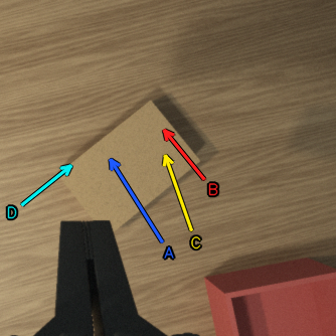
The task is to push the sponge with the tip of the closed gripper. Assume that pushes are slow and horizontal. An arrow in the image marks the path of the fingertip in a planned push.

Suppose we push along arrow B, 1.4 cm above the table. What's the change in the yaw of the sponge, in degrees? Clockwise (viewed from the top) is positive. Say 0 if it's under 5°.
-34
